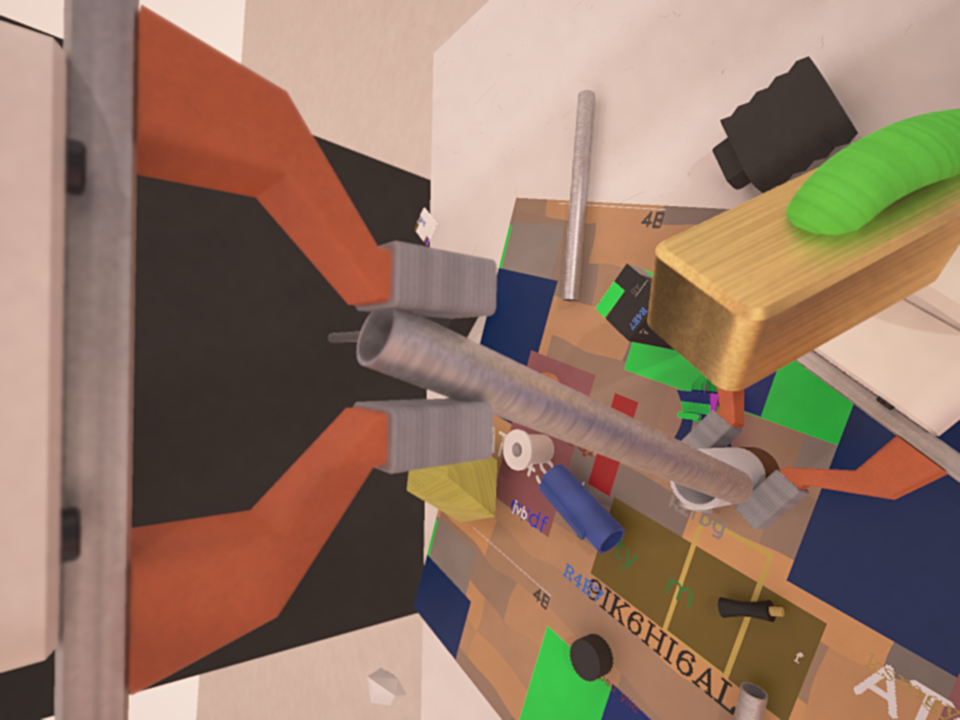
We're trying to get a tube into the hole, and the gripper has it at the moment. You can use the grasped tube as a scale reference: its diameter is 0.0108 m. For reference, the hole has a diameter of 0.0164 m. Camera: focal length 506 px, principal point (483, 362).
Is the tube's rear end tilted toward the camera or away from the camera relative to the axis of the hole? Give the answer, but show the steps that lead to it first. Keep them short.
Tip at (734, 486)
50 mm back along its center line: (651, 450)
If it were straight, that would be at (645, 499)
The difference has a component of 12.8 px toward the camera
At about 3.51 px/mm, that's 12.8 / 3.51 = 3.6 mm
Its rear end leans asin(3.6 / 50) = 4° that way, so its tip points away from the camera
Answer: Toward
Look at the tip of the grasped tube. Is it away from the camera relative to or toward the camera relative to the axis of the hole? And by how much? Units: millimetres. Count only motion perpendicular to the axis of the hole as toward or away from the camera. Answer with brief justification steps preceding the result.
Tip at (734, 486), hole at (696, 479)
Gap along the axis ≈ 1.5 mm
Pushed straight in, it lands at (736, 486)
Its miss has a component of 37.8 px toward the camera
Scale that way ≈ 3.0 px/mm
Offset = 37.8 / 3.0 = 12.6 mm
Answer: 12.6 mm toward
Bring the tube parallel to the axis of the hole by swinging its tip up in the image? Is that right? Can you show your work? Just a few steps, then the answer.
Tip at (734, 486)
50 mm back along its center line: (651, 450)
If it were straight, that would be at (645, 499)
The difference has a component of 47.8 px up in the image
At about 4.14 px/mm, that's 47.8 / 4.14 = 11.5 mm
Its rear end leans asin(11.5 / 50) = 13° that way, so its tip points down in the image
Answer: Yes
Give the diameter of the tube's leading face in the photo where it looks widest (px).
36
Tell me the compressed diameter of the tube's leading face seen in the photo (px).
34
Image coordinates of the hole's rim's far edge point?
(674, 482)
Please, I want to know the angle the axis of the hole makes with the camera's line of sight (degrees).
28
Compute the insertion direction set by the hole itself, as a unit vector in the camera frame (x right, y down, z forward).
[0.76, 0.09, 0.64]
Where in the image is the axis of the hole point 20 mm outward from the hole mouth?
(664, 482)
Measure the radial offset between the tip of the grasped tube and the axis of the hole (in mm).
13.2
